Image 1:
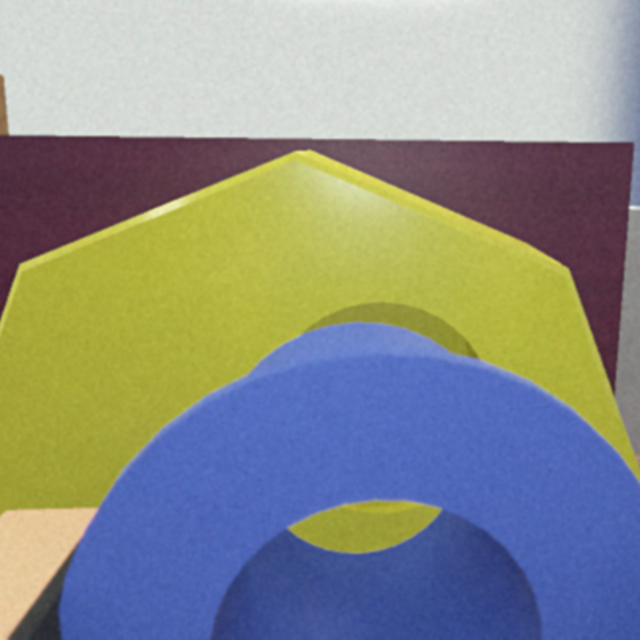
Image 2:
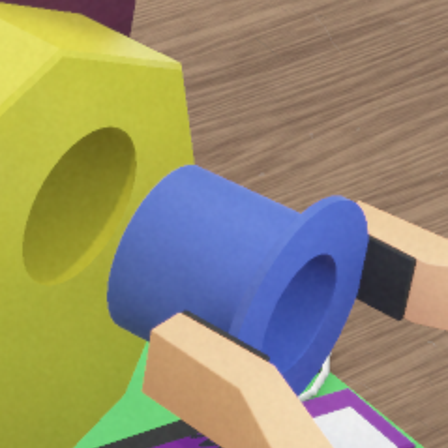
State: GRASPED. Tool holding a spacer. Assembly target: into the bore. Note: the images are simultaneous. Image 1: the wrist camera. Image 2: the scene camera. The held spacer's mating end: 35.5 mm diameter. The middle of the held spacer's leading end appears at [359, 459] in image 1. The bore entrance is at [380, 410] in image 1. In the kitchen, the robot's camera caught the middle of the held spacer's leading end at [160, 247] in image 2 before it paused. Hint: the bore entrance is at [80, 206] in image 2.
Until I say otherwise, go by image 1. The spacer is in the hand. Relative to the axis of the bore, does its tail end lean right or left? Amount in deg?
right, 3 deg
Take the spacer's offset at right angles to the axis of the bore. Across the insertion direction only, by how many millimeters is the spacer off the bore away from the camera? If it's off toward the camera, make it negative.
-3.2 mm
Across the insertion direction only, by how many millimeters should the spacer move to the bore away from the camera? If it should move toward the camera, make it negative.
+3.2 mm
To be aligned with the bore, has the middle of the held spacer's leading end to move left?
no
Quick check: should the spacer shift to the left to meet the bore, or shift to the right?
It should shift to the right.
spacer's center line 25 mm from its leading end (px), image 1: [372, 592]
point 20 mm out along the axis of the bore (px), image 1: [384, 472]
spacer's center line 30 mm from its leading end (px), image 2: [289, 310]
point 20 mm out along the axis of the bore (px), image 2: [157, 248]
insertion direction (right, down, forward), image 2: [-0.70, -0.42, 0.58]
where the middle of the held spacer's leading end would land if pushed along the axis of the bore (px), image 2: [72, 199]
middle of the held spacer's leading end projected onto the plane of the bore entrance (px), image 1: [360, 392]
